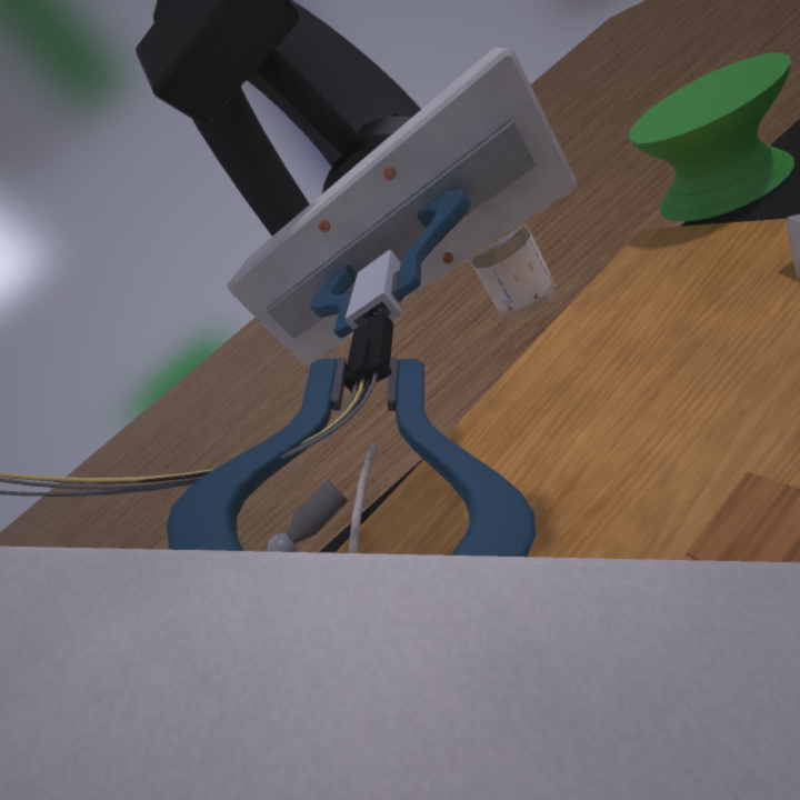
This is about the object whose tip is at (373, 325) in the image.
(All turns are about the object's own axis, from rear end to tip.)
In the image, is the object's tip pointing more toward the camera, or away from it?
Away
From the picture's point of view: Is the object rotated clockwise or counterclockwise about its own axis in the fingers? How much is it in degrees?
32 deg counterclockwise
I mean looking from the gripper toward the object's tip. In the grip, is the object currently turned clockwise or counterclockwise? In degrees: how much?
32 deg counterclockwise
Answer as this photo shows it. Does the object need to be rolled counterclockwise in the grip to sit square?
No
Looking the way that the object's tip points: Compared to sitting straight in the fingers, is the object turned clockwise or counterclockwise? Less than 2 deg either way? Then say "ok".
Counterclockwise
